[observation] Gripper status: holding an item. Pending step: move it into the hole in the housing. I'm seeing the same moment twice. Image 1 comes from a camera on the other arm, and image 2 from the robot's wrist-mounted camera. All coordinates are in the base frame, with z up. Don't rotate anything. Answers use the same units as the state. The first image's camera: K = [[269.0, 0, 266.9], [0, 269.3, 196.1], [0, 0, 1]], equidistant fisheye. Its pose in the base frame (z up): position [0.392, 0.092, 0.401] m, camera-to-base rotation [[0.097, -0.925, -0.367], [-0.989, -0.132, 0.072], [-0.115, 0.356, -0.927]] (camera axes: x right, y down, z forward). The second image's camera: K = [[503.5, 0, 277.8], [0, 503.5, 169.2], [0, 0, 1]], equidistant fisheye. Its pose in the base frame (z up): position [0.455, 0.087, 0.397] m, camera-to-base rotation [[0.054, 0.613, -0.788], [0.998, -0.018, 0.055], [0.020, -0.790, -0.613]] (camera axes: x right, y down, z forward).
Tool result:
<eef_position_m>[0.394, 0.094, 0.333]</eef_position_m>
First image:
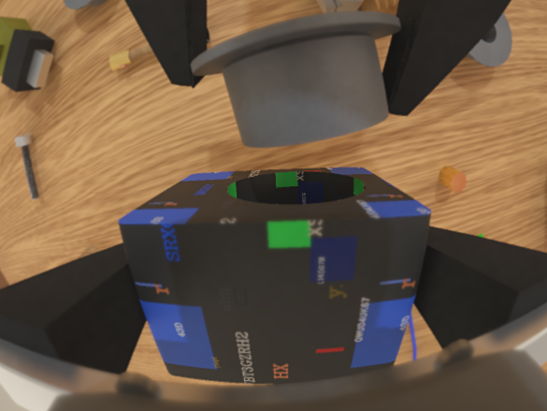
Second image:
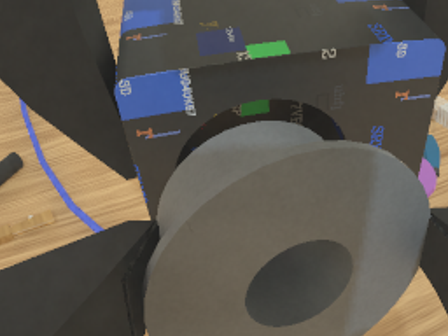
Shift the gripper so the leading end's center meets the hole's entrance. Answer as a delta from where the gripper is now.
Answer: [-0.018, 0.002, -0.005]
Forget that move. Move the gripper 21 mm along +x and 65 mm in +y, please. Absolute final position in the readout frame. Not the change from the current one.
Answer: [0.415, 0.159, 0.333]
